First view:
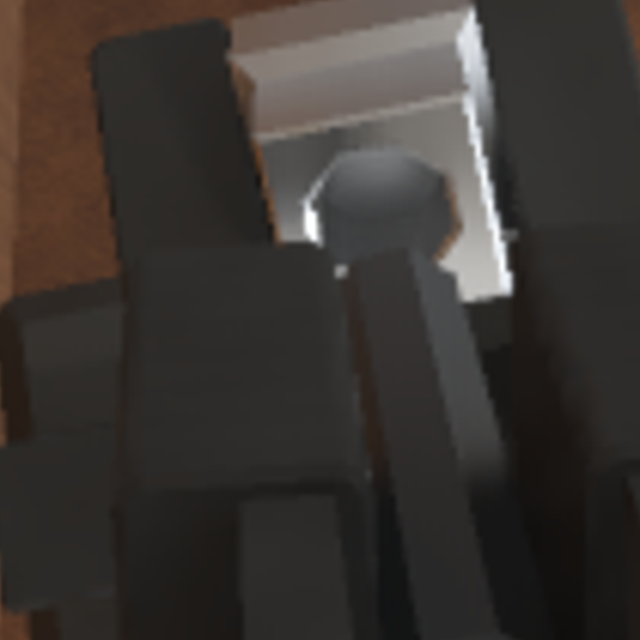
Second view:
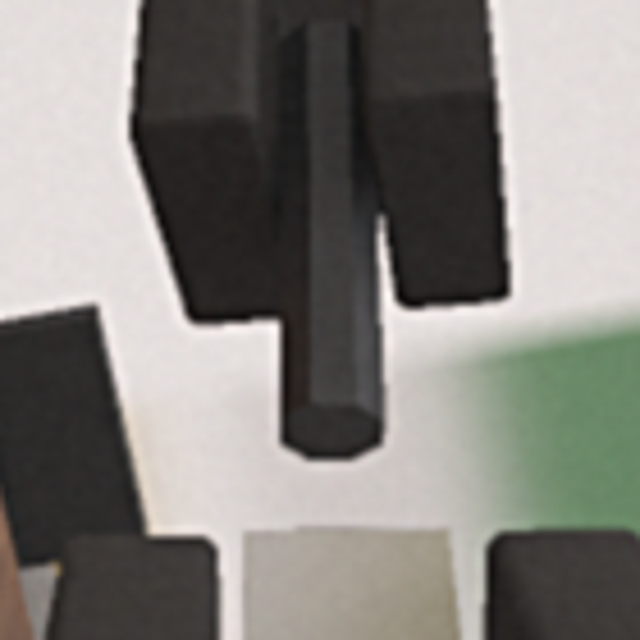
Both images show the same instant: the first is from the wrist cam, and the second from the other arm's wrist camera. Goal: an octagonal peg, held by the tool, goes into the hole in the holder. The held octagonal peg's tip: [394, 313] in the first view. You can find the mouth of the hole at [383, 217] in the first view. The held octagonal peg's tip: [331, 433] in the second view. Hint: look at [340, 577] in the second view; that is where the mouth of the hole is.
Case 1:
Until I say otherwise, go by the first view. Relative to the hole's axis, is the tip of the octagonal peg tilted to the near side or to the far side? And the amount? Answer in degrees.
Near side, 1°
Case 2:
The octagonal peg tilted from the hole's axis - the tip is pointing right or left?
Left
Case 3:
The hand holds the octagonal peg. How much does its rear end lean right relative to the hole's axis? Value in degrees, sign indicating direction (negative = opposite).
3
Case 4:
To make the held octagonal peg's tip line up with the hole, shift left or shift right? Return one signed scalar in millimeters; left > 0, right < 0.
0.1
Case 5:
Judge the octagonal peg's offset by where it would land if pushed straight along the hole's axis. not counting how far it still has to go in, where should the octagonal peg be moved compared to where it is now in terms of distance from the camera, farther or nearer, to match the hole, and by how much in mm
nearer, 1.7 mm
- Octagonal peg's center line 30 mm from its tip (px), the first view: [452, 596]
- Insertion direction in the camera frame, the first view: [0.00, -0.22, 0.98]
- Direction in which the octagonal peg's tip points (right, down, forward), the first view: [-0.05, -0.24, 0.97]
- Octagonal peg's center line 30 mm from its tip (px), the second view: [327, 131]
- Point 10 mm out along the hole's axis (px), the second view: [332, 456]
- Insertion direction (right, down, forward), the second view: [0.01, 0.76, -0.66]
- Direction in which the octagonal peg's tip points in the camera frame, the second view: [-0.03, 0.77, -0.63]
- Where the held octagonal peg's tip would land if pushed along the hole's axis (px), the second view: [340, 565]
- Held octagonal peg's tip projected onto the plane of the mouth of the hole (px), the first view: [387, 242]
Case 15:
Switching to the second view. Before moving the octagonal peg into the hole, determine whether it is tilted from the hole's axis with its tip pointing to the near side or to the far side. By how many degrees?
Far side, 1°
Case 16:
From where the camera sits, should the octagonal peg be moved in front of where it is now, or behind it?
behind
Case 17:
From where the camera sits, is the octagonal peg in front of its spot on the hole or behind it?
in front
